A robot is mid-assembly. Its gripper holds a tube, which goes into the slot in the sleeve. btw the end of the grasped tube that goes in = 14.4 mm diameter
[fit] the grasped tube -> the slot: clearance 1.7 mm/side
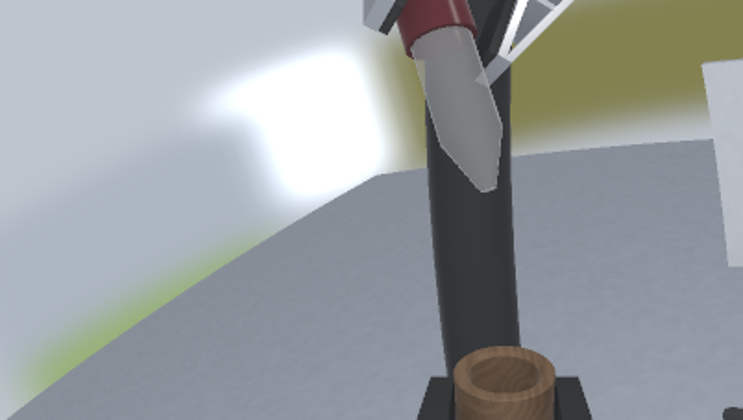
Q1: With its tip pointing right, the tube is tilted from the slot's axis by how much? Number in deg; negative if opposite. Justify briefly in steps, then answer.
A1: Tip at [488, 189]
30 mm back along its center line: [450, 68]
If it were straight, that would be at [487, 51]
The difference has a component of 40.7 px left
At about 4.62 px/mm, that's 40.7 / 4.62 = 8.8 mm
Its tail end leans asin(8.8 / 30) = 17° that way, so its tip points right
Answer: 17

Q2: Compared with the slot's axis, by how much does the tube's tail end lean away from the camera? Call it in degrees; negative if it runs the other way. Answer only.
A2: 26
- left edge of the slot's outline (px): [469, 370]
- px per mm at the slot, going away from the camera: 2.1
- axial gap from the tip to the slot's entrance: 46.6 mm
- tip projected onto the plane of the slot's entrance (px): [490, 371]
